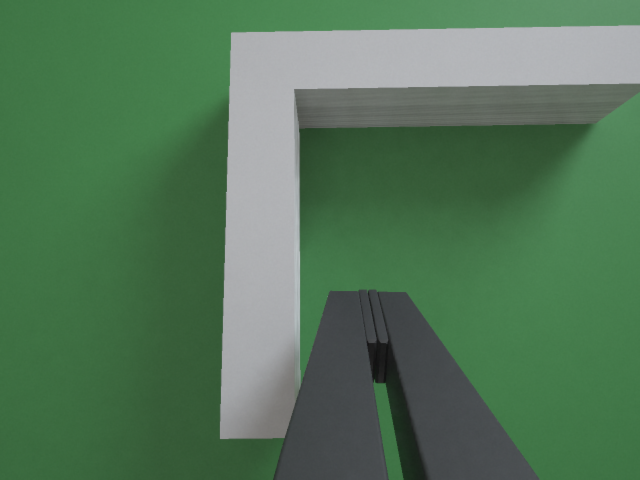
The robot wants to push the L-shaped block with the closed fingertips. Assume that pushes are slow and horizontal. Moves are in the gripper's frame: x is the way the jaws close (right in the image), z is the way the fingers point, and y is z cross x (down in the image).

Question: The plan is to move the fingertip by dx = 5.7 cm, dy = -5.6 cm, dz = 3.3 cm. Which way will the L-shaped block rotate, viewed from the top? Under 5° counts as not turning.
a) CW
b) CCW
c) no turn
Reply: b
